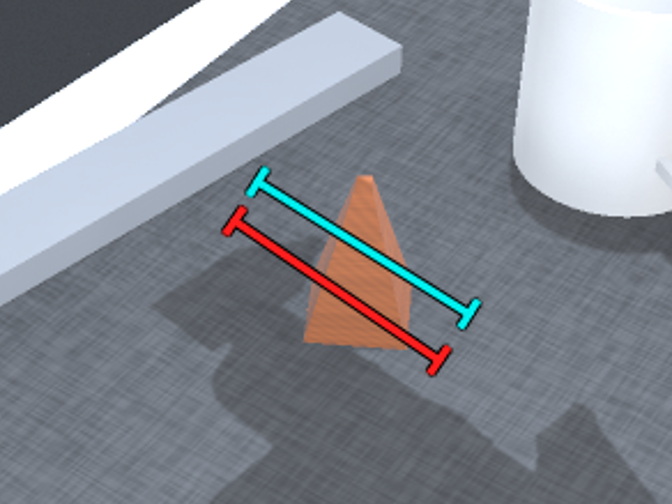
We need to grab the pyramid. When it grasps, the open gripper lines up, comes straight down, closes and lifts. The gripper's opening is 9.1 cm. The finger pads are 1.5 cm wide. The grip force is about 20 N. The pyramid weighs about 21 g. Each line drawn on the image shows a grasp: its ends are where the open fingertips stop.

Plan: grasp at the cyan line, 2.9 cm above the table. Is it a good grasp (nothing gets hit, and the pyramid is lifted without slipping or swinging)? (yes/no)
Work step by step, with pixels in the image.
Open fingertips: [257, 181] and [469, 314]
Way in: clear.
The fingers overlap it by 2.5 cm from their tips.
Width at the pads: 2.4 cm
Once gripped, the pads press on it about 20° from head-on.
Weight: about 21 g
Center of mass: [360, 275], 0.1 cm horizontally from the middle of where it's gripped
The pads can hold that.
Answer: yes
